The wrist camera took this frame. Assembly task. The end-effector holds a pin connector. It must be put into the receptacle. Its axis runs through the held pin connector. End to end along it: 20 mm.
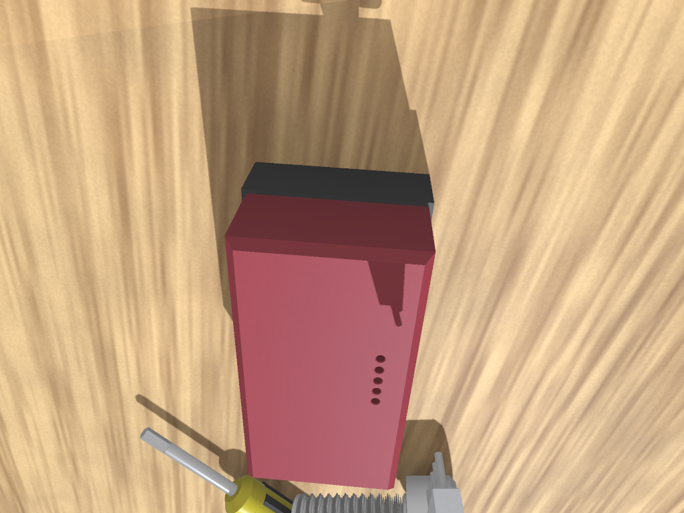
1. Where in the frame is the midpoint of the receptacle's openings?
(377, 381)
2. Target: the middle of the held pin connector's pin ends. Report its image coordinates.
(433, 473)
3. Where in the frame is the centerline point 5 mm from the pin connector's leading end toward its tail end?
(437, 499)
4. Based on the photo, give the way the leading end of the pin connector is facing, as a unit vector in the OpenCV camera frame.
[0.00, -0.64, 0.77]
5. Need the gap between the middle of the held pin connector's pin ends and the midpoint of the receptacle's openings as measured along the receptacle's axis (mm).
23.0
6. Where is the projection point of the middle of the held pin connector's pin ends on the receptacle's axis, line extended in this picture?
(376, 472)
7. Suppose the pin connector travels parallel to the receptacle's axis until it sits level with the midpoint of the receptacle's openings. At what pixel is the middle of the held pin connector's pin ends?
(425, 380)
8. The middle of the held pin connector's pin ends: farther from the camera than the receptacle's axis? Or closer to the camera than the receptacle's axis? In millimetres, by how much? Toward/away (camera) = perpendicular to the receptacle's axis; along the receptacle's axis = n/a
0.0 mm
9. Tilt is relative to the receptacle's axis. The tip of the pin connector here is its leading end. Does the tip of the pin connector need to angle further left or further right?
Further right
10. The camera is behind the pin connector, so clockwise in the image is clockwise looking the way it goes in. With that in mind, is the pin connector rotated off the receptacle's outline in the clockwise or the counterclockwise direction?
It's rotated off in the counterclockwise direction.
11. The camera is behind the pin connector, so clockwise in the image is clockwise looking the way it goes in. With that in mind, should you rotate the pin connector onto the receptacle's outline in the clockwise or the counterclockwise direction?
Rotate it in the clockwise direction.
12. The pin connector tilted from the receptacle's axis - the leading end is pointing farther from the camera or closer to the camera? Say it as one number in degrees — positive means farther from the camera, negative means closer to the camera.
-6
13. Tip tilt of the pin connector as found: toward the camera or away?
As found, the tip is tilted 6° toward the camera.
